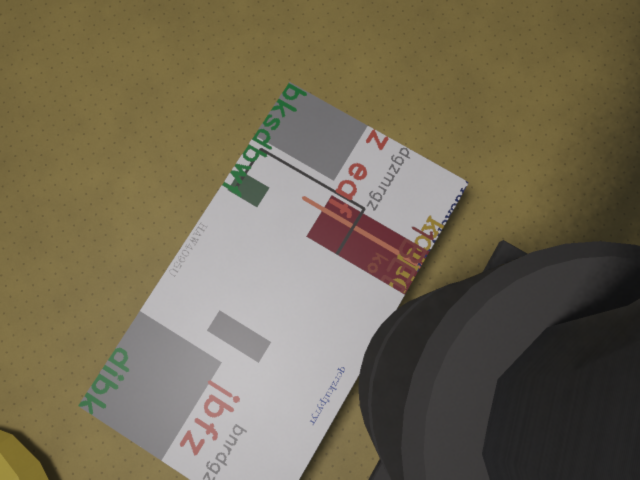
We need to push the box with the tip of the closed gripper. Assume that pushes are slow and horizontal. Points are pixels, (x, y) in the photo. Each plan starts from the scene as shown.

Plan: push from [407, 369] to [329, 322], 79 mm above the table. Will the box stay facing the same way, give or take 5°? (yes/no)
yes

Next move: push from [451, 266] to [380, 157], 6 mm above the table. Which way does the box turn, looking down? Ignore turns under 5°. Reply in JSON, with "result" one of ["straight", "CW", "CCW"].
{"result": "CCW"}

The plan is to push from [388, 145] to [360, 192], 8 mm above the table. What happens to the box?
It slides along with almost no turn.

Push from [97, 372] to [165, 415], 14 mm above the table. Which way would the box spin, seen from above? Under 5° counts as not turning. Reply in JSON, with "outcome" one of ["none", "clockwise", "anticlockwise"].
{"outcome": "anticlockwise"}

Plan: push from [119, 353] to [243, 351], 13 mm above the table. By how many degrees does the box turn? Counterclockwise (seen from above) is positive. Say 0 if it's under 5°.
20

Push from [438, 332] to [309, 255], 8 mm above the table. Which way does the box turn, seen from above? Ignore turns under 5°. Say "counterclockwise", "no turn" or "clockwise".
counterclockwise
